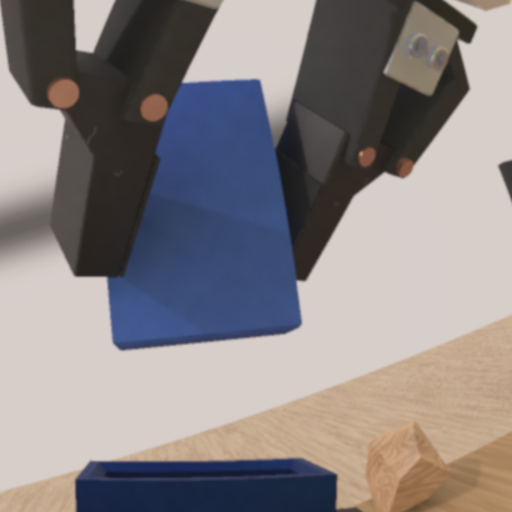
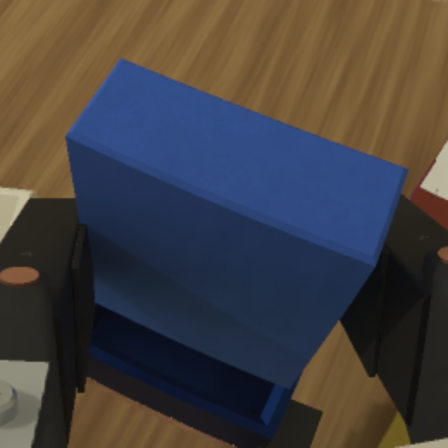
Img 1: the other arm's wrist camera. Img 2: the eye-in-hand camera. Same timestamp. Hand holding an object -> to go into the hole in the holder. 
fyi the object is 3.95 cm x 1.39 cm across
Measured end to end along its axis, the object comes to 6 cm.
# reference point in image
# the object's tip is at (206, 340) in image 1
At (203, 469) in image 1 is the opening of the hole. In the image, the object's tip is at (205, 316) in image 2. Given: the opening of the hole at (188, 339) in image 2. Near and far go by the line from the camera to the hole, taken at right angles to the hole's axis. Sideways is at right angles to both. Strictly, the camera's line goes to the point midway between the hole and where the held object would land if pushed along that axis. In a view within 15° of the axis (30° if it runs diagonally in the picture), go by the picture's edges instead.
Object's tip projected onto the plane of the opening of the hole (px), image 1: (206, 470)
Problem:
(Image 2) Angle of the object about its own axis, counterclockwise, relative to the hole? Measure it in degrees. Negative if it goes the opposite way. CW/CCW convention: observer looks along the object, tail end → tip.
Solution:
-1.0
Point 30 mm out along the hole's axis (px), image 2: (210, 300)
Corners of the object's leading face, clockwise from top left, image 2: (130, 249), (312, 327), (286, 385), (98, 301)
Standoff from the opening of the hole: 28 mm
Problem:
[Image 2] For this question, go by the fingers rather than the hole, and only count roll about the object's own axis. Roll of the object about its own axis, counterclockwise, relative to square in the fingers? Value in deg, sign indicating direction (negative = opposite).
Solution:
-28.3
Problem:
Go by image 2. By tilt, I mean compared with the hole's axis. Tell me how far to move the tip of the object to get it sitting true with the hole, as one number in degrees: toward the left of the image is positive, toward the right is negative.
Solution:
5.6°
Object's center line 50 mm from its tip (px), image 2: (231, 192)
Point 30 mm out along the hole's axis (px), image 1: (202, 333)
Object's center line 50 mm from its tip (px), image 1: (181, 130)
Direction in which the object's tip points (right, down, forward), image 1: [0.10, 0.99, -0.12]
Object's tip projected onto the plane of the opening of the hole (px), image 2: (185, 350)
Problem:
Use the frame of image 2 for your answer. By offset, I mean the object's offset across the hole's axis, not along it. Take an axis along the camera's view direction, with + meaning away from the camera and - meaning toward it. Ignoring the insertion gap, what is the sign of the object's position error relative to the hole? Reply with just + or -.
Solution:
-
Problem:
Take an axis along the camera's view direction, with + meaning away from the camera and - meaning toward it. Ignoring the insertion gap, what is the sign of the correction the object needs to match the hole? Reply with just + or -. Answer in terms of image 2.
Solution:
+
